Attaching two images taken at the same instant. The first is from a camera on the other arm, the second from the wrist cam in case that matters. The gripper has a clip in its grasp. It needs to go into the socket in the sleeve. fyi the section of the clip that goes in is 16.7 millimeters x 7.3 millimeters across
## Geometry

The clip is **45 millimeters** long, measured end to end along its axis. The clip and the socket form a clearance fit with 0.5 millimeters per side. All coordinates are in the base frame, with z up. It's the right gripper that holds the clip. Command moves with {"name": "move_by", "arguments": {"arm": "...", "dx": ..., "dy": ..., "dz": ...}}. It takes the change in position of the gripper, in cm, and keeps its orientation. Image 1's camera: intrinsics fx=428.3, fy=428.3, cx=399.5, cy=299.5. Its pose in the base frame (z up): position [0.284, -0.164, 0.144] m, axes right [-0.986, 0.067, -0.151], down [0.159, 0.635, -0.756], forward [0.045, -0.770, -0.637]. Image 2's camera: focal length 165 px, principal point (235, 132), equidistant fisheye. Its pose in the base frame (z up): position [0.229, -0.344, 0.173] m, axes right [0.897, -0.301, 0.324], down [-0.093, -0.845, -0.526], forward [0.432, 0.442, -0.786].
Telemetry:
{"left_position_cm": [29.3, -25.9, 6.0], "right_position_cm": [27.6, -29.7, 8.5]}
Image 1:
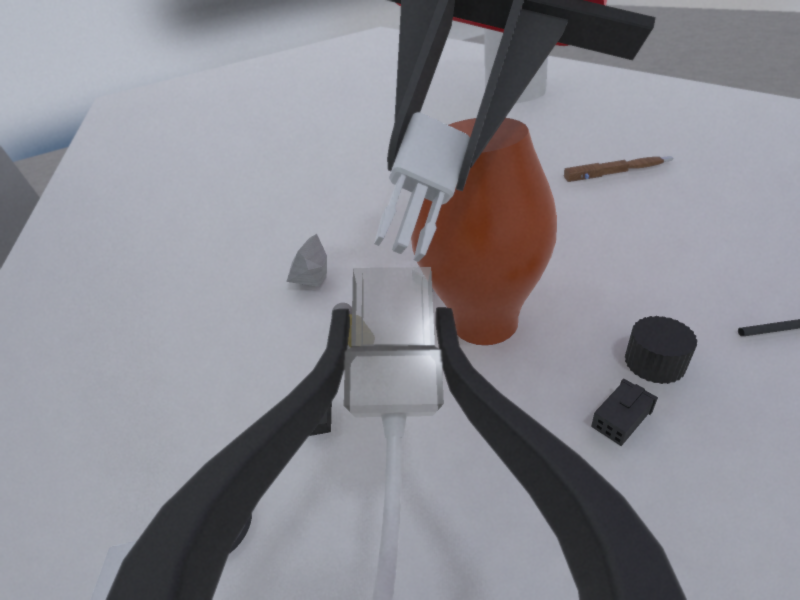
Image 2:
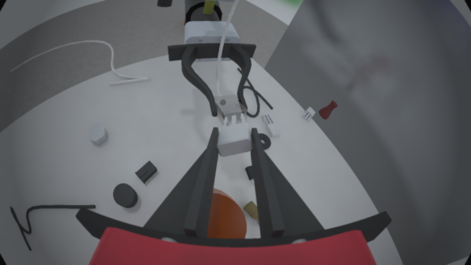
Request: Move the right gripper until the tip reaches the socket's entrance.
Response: {"name": "move_by", "arguments": {"arm": "right", "dx": 0.3, "dy": 0.6, "dz": -0.5}}
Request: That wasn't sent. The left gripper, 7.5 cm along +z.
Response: {"name": "move_by", "arguments": {"arm": "left", "dx": 0.0, "dy": 0.0, "dz": 7.5}}
